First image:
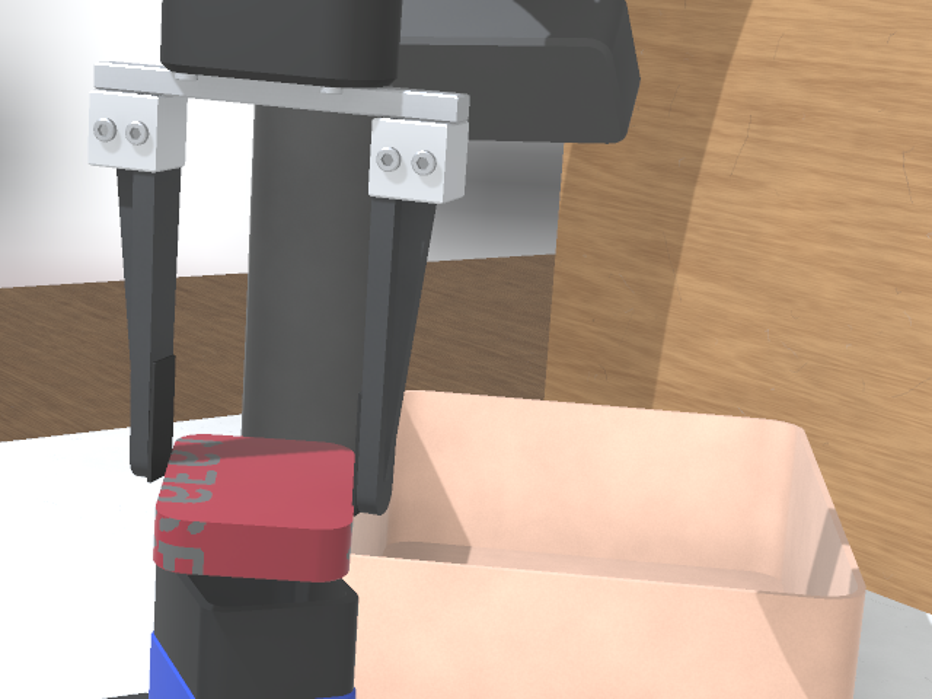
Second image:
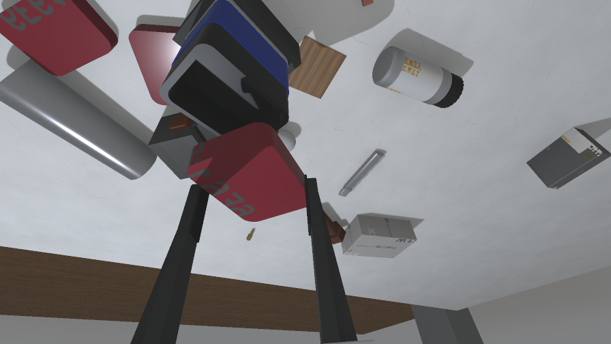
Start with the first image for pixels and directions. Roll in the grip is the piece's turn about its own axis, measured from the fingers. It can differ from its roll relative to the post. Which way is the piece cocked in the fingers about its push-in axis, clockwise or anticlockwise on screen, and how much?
anticlockwise, 21.4°
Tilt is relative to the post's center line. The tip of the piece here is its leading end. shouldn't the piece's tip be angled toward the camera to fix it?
yes
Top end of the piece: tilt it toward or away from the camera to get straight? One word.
away
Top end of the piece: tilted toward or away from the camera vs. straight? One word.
toward
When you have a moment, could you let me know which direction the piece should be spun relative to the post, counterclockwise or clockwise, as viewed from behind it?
Counterclockwise
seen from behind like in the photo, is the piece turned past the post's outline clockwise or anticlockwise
clockwise
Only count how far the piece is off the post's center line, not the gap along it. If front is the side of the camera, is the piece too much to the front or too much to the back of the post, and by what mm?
Too much to the front, 29.2 mm.
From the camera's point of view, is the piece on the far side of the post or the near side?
The near side
